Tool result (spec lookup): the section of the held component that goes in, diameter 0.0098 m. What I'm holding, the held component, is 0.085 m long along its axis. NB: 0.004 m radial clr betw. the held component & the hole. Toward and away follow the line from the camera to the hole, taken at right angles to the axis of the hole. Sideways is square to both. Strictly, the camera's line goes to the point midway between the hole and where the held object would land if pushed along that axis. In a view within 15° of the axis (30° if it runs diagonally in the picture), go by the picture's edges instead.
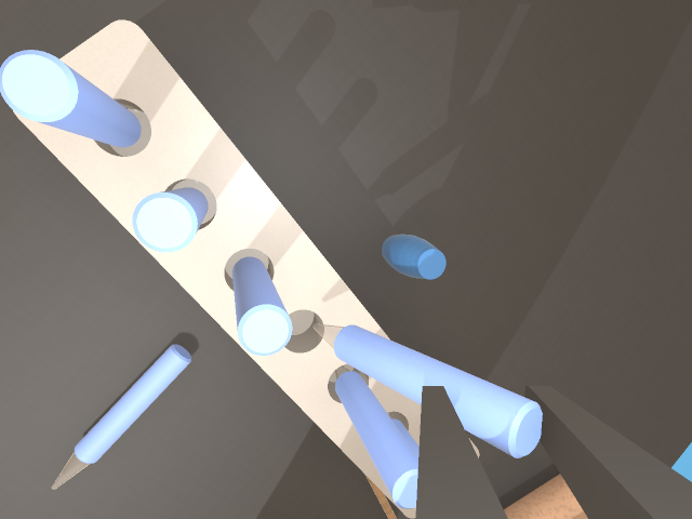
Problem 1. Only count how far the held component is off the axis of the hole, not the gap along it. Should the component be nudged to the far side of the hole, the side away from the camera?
Yes

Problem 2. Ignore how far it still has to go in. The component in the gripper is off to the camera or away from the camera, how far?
To the camera, 3.7 mm.

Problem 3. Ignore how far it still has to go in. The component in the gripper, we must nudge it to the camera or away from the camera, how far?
Away from the camera, 3.7 mm.

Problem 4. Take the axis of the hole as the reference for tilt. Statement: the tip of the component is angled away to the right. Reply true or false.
false

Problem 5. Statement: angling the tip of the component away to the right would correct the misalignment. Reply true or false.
true

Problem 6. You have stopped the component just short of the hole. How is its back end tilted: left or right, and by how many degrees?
Right, 18°

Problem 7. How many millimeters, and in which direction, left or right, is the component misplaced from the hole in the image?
5.3 mm, right

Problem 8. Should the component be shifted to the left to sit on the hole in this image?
Yes

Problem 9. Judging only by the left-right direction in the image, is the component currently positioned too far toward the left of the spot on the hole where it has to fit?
No
